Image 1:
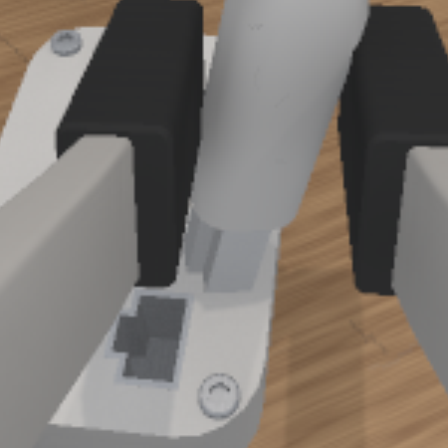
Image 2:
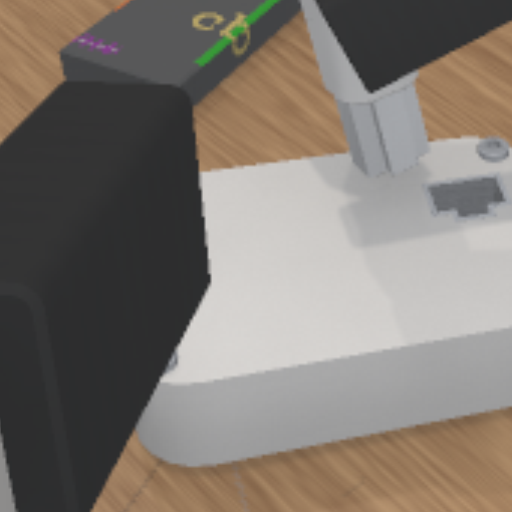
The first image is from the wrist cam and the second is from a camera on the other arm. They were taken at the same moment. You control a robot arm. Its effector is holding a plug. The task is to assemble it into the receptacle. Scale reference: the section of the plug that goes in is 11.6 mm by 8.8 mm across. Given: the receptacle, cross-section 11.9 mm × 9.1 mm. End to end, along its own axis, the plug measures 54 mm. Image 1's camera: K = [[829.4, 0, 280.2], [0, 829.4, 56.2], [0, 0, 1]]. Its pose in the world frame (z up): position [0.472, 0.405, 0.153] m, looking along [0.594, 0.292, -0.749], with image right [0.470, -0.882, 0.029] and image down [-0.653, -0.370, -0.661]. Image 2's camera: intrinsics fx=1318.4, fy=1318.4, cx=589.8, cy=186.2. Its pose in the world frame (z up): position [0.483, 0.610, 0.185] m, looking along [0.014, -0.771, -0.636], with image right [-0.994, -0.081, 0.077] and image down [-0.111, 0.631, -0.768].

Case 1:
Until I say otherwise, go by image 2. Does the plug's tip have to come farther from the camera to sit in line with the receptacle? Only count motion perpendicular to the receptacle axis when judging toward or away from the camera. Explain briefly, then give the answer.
Image 2: bottom at (392, 158), receptacle at (466, 194)
Image 1: bottom at (222, 258), receptacle at (155, 337)
Let g be the gap along the axis, d the offset away from image 2's camera, and s the offset to the right in image 2
s ≈ -12.6 mm
In image 2 it looks 5.8 mm out along the axis: 0.76 g + 0.64 d + 0.02 s = 5.8
In image 1 it looks 8.1 mm out along the axis: 0.4 g - 0.52 d - 0.75 s = 8.1
Solving: g = 3.5 mm, d = 5.3 mm
Answer: No

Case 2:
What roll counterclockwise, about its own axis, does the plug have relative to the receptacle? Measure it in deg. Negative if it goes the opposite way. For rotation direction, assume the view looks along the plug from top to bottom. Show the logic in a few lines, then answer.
Across its bottom, its midline runs from (361, 172) to (422, 145)
Matched to the receptacle, that would run from (359, 168) to (425, 149)
So it's rolled about 16° counterclockwise
Answer: 16

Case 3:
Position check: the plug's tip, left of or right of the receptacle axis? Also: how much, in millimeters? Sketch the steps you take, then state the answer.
Bottom at (392, 158), receptacle at (466, 194)
Gap along the axis ≈ 3.5 mm
Pushed straight in, it lands at (392, 174)
Its miss has a component of 74.0 px left
Scale that way ≈ 5.89 px/mm
Offset = 74.0 / 5.89 = 12.6 mm
Answer: 12.6 mm left

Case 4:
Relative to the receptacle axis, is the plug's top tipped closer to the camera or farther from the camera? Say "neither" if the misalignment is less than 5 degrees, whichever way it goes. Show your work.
If it were straight, the plug would be seen about 51° from end-on
It's seen about 60° from end-on
Its top leans 60 - 51 = 9° farther from the camera, so its bottom points closer to the camera
Answer: Farther
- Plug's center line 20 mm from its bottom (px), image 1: (249, 166)
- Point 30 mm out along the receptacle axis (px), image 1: (133, 228)
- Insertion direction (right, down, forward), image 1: [-0.03, 0.66, 0.75]
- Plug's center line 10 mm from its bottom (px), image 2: (378, 107)
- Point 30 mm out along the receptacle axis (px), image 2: (470, 46)
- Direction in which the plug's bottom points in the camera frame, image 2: [0.14, 0.83, 0.54]
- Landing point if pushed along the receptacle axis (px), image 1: (222, 270)

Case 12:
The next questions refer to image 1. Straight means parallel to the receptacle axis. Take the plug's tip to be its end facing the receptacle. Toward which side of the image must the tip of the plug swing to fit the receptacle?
Right
